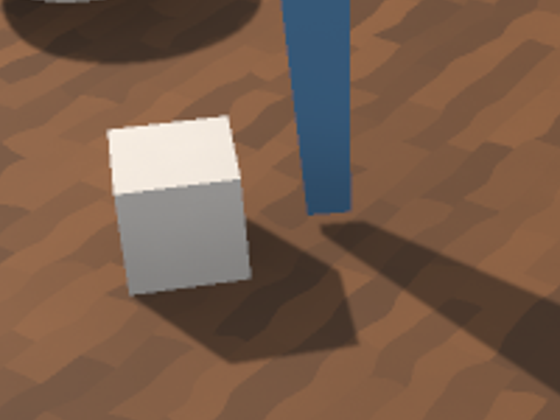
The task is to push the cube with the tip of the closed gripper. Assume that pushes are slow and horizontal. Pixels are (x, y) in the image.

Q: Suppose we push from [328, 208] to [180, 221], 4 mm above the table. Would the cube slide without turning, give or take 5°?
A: No.
